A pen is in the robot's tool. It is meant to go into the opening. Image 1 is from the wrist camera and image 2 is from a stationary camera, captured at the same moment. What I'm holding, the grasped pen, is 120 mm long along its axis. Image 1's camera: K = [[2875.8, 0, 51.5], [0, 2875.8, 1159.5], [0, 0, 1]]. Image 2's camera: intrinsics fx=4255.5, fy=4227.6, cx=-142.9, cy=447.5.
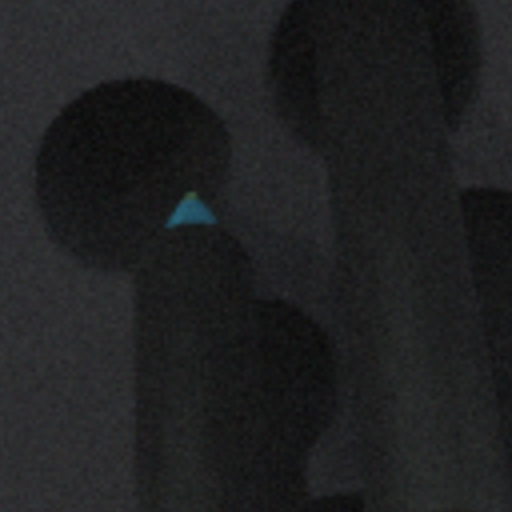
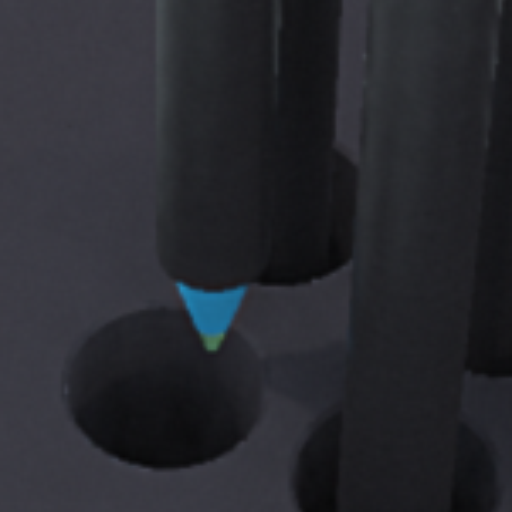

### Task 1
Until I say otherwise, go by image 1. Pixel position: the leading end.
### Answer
(191, 197)
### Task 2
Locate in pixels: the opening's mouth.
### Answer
(136, 180)
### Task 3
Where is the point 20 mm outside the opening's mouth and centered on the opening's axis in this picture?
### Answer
(136, 302)
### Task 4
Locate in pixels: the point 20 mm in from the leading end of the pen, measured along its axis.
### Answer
(195, 320)
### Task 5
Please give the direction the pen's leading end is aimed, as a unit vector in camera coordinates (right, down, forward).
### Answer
[0.02, -0.69, 0.72]
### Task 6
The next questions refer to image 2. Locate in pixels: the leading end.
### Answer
(211, 346)
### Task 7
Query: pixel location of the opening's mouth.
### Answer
(166, 384)
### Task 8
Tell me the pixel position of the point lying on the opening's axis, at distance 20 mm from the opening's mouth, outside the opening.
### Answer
(166, 234)
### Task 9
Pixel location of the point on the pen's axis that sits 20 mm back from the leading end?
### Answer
(214, 194)
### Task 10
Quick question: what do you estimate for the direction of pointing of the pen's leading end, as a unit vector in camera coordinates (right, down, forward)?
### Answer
[0.06, 0.56, 0.83]
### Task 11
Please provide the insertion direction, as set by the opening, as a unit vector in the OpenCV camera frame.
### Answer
[0.06, 0.56, 0.83]
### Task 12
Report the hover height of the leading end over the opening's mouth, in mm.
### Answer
2
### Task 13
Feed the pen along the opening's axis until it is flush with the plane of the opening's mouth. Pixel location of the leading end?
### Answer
(211, 361)
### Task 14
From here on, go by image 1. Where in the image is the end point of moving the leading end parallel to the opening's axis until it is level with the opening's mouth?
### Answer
(191, 184)
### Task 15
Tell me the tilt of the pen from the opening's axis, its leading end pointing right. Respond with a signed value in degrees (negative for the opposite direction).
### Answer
0
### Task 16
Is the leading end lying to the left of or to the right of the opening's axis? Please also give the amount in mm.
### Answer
4 mm right
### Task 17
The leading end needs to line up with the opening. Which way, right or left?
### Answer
Left
